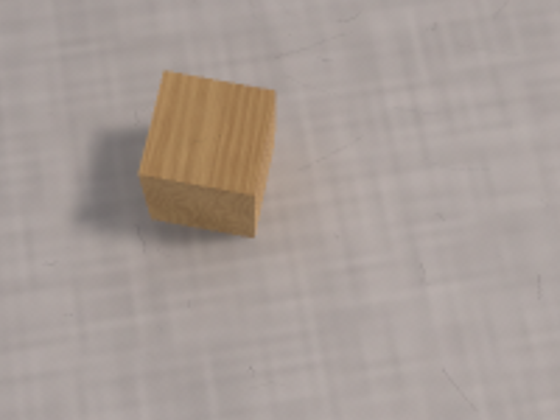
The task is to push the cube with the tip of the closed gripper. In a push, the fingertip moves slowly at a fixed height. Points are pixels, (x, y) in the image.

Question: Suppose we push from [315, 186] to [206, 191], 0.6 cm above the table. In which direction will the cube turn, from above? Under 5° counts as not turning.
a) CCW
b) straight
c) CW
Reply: c
